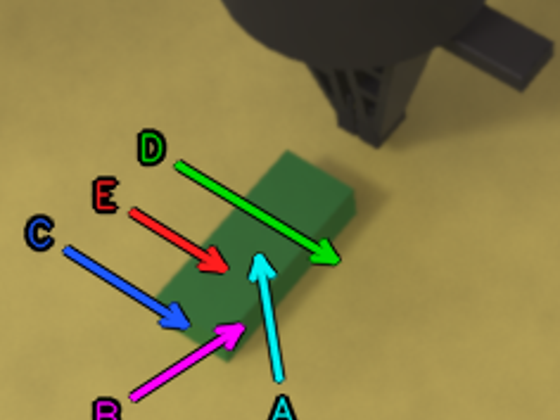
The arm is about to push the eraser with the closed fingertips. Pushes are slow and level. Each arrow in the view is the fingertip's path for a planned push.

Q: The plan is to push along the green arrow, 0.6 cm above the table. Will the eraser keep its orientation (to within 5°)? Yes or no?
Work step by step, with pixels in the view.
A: The push goes from (178, 165) to (334, 260).
In the view, it goes mostly right.
The center of mass is at (257, 254).
The push's line passes above the center of mass.
Pushing right, above the center of mass, turns it clockwise.
Answer: No
